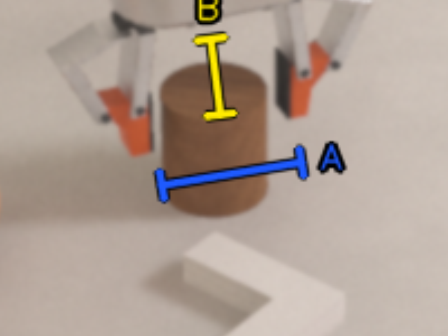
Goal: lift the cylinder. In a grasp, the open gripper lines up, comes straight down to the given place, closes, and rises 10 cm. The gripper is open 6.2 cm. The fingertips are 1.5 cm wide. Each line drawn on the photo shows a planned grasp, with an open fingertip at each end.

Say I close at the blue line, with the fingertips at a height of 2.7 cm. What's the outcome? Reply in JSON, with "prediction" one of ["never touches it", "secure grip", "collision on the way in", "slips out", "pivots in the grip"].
{"prediction": "slips out"}
